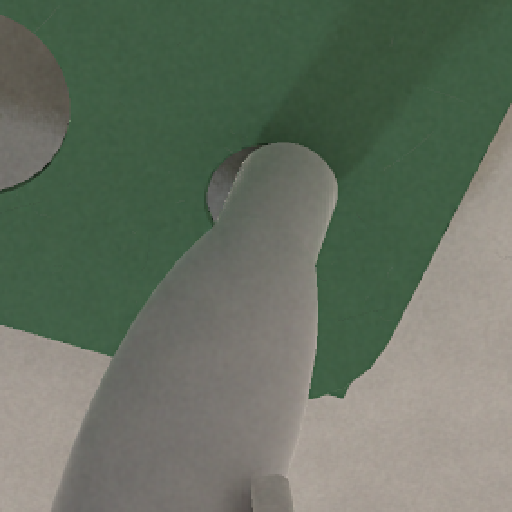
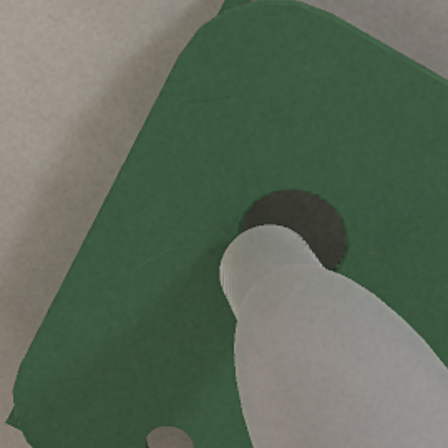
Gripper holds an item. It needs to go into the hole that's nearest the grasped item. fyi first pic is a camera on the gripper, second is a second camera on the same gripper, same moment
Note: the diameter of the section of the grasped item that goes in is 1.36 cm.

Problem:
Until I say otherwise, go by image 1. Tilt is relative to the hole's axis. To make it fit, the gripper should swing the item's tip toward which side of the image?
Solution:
Left
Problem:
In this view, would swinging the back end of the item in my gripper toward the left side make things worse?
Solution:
Yes
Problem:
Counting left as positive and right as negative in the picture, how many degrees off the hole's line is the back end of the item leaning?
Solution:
18.1°
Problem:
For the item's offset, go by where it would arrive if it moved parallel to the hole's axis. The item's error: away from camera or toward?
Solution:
Toward the camera.
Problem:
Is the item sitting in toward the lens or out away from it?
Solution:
in
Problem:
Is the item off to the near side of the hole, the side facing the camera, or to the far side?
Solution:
near
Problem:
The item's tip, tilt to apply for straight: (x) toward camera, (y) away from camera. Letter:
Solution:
y
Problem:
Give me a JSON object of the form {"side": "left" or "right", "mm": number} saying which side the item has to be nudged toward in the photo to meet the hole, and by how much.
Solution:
{"side": "left", "mm": 3.7}
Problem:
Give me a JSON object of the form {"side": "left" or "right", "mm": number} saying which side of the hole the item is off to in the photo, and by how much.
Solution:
{"side": "right", "mm": 3.7}
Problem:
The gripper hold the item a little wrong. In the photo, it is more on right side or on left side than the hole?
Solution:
Right side
